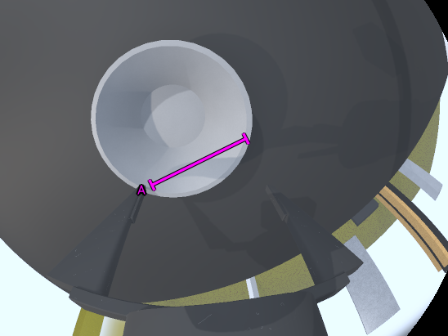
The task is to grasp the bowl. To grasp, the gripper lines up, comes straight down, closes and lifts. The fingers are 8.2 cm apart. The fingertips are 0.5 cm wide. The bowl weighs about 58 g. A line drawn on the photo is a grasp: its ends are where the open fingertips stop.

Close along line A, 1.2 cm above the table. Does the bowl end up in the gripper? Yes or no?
No
